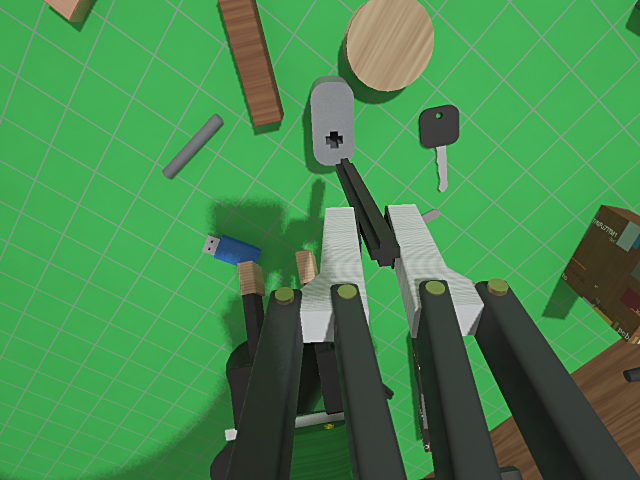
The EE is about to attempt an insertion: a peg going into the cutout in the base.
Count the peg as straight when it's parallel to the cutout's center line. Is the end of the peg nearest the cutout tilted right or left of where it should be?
left

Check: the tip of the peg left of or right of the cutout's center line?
Right

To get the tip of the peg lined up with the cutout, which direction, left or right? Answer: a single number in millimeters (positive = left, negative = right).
2.8

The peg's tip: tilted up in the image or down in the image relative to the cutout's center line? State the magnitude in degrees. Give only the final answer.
0 degrees

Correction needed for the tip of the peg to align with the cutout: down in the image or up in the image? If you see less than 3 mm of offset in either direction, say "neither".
Up

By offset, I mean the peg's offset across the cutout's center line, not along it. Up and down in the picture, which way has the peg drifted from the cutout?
Down

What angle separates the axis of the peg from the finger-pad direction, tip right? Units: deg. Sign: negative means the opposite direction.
-5

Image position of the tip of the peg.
(344, 166)

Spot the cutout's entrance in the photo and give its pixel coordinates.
(334, 140)

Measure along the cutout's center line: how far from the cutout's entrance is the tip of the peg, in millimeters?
Hard to tell from nearly end-on: about 30 to 53 mm. A side view would help.

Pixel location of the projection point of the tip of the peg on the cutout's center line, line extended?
(338, 158)

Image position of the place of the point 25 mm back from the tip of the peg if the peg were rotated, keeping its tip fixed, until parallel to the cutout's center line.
(348, 185)

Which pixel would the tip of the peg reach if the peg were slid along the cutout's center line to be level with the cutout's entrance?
(339, 147)
